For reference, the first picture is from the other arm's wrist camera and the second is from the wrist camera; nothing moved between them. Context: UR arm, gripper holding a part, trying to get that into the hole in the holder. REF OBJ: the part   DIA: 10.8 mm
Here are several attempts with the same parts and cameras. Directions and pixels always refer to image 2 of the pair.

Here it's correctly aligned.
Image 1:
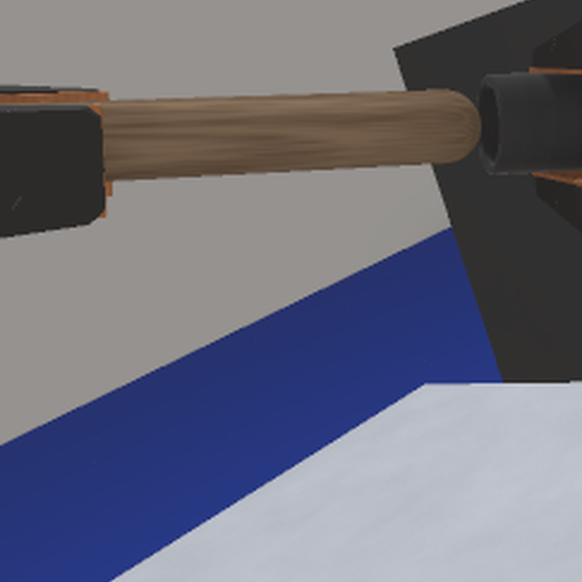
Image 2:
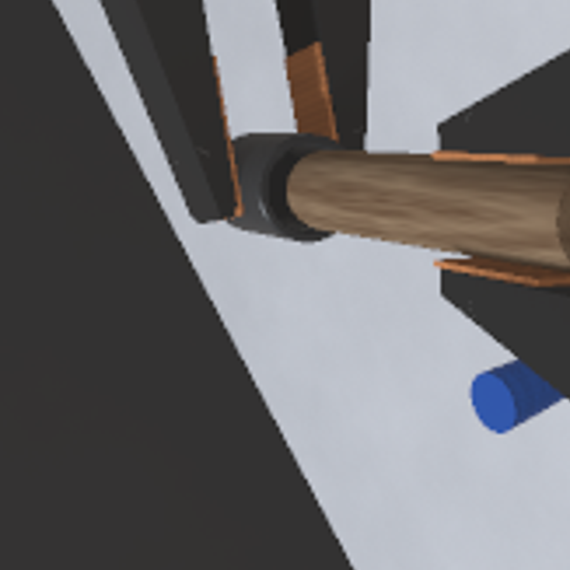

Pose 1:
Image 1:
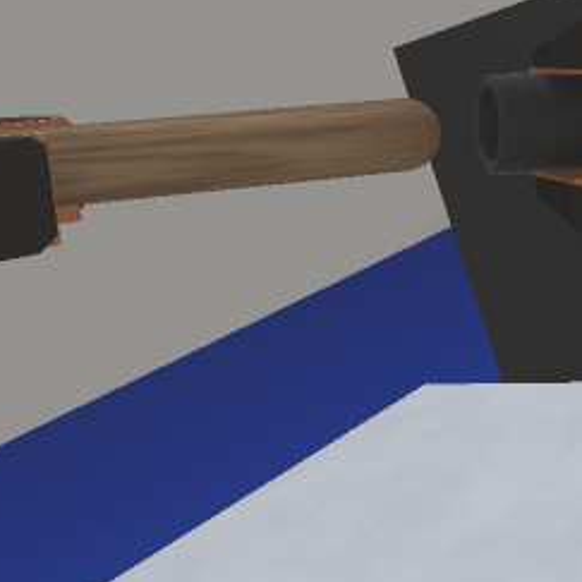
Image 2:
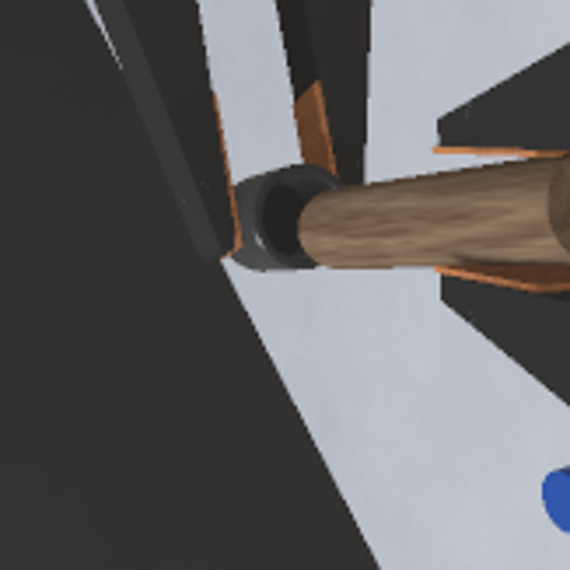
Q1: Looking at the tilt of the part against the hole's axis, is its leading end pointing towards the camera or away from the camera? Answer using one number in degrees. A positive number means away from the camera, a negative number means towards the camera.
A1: -3

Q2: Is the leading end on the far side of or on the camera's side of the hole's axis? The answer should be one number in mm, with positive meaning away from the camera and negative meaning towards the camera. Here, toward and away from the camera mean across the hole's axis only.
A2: 0.8
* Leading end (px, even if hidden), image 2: (325, 229)
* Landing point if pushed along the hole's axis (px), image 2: (312, 231)

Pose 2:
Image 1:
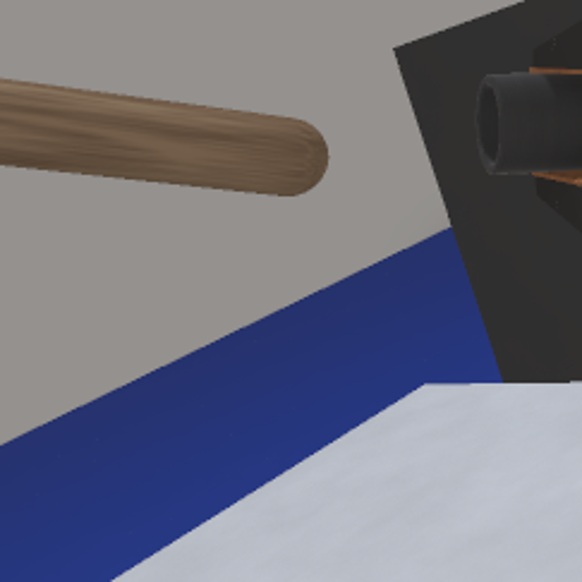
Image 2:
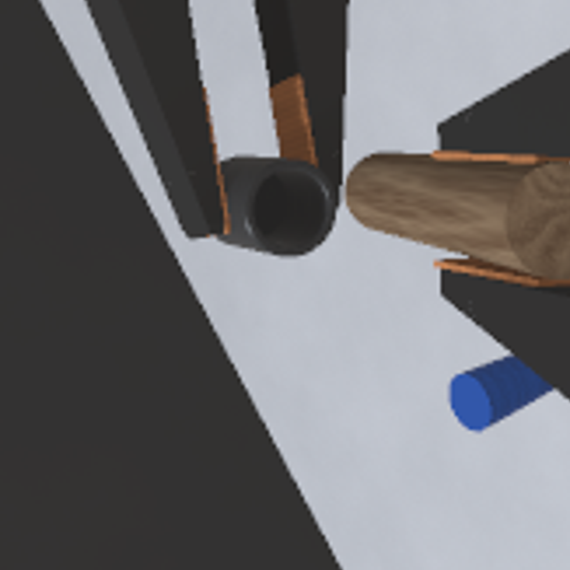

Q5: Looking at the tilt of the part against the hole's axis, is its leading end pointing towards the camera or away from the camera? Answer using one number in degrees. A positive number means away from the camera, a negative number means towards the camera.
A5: 10

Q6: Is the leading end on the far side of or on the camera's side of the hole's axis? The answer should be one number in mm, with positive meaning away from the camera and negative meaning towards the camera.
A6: 3.0
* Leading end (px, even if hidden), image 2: (375, 190)
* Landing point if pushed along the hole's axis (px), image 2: (313, 184)

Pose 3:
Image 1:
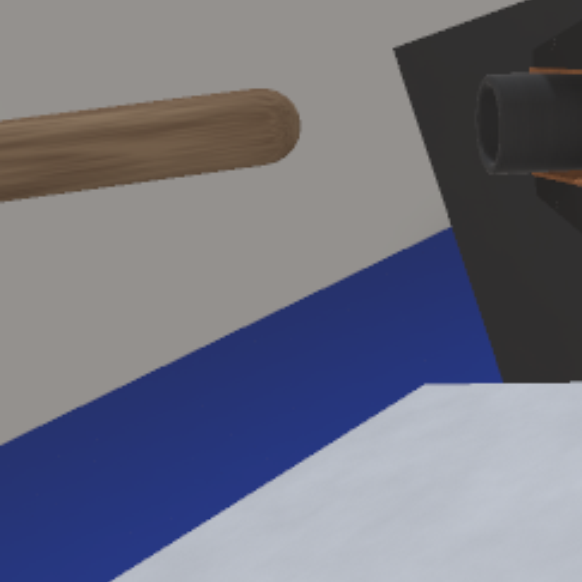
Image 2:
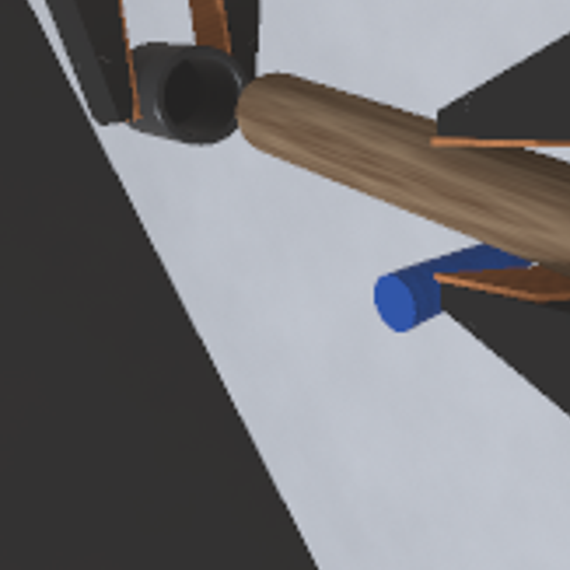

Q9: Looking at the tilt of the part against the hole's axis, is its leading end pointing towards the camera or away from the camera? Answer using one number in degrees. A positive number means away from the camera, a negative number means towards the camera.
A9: -8

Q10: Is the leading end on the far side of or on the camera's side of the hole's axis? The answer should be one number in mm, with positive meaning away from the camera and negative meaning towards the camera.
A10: -1.6
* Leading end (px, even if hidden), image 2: (259, 106)
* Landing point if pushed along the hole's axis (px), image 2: (192, 96)

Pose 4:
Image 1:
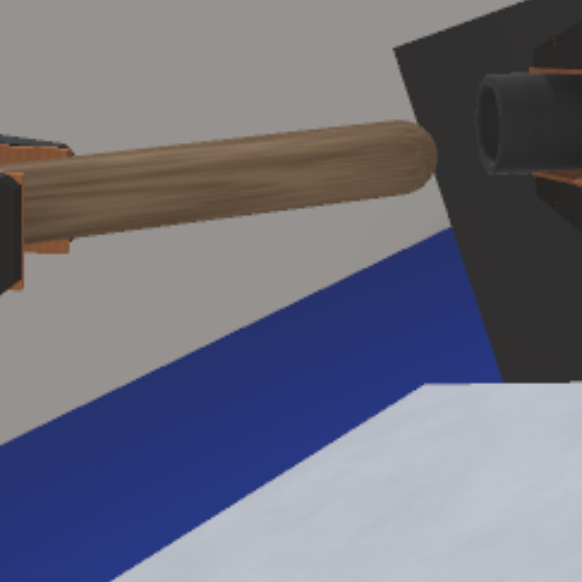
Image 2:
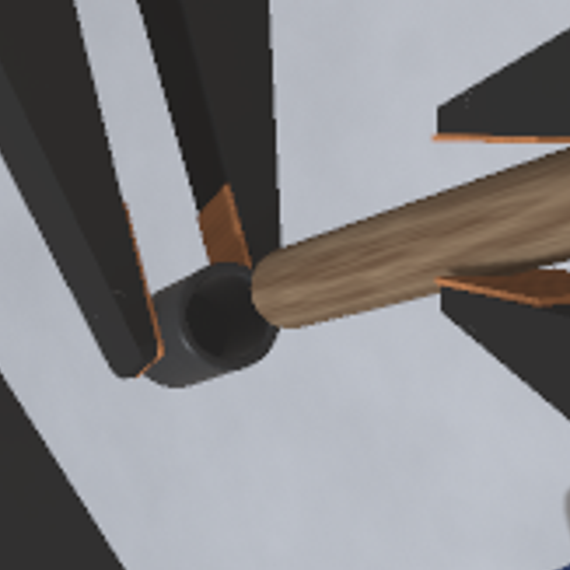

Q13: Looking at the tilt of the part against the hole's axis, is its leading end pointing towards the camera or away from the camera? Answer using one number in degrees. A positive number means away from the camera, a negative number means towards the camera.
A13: -4

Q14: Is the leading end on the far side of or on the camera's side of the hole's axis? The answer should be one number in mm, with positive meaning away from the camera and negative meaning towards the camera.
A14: 3.9
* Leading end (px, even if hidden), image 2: (274, 292)
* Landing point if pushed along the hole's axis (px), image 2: (253, 301)

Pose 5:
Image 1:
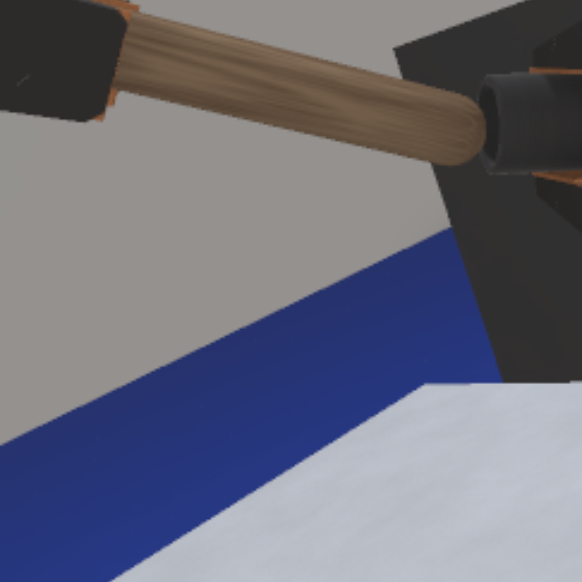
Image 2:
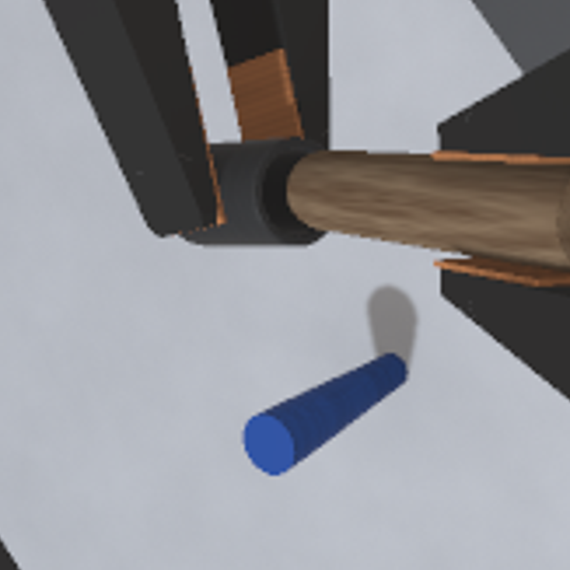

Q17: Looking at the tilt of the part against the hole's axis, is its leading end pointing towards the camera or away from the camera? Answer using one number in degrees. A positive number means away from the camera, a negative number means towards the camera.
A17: 16

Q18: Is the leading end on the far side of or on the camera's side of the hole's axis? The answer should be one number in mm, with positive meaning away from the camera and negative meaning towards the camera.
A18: 1.9
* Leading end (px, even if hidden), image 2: (313, 188)
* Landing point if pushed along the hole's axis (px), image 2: (310, 188)
